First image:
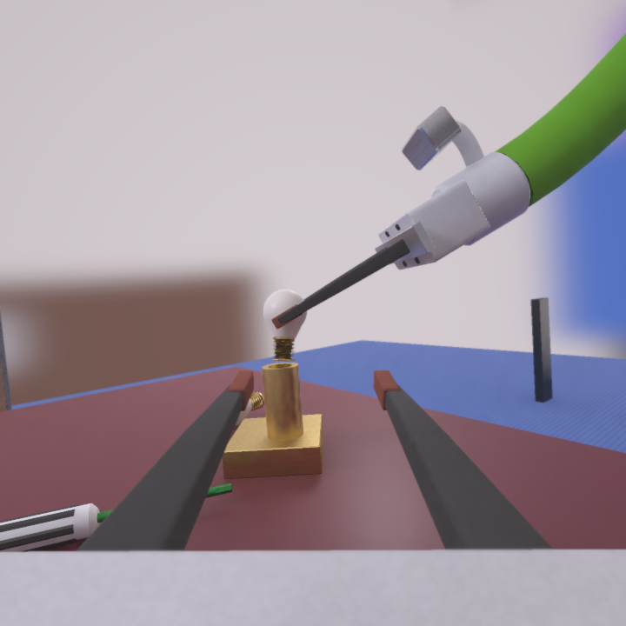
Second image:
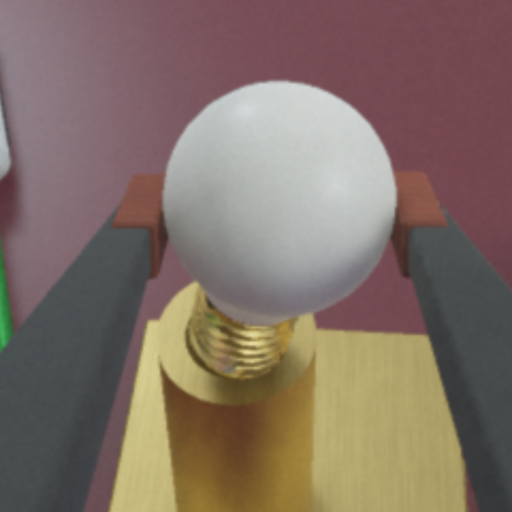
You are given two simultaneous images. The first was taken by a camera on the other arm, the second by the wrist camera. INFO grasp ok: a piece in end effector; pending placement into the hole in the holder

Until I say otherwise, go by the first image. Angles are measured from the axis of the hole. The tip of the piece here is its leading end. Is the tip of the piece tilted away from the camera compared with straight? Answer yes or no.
no

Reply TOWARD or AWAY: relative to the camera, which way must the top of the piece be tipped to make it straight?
TOWARD
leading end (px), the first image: x=283, y=360
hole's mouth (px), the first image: x=280, y=365

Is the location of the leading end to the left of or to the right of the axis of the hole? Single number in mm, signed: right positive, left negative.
+2.5
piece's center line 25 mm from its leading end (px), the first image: x=284, y=327
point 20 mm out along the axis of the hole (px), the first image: x=278, y=339
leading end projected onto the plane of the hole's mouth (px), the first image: x=283, y=365
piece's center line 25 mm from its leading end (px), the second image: x=264, y=246
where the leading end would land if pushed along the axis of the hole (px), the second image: x=239, y=346
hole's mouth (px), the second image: x=236, y=334

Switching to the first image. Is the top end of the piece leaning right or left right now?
Right
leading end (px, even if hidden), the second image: x=238, y=333

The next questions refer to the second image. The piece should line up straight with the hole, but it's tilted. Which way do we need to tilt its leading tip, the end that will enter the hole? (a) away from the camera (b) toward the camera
b

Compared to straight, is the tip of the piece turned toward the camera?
No

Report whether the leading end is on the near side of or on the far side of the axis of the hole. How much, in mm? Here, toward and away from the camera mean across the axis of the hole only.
2.5 mm to the near side
